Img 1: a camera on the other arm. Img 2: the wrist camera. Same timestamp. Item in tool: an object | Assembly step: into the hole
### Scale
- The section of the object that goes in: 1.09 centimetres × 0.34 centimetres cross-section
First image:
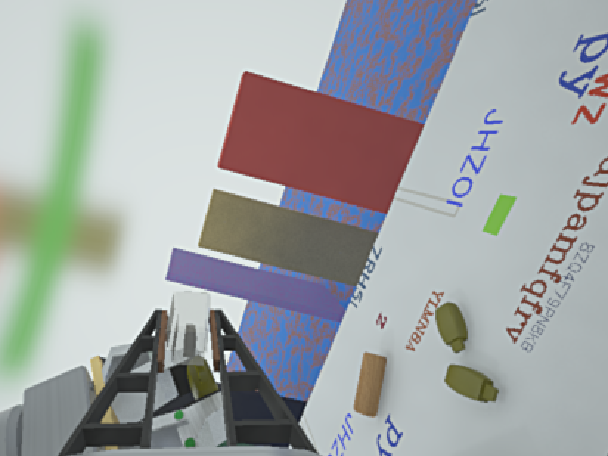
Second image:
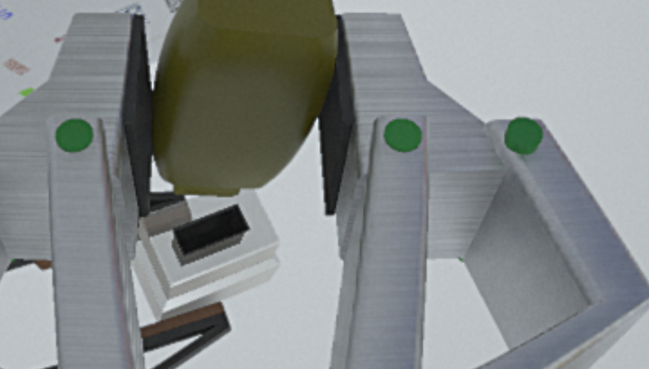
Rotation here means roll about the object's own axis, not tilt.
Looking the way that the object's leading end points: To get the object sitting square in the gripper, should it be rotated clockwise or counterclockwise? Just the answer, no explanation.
clockwise

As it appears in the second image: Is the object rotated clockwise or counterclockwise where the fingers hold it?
counterclockwise
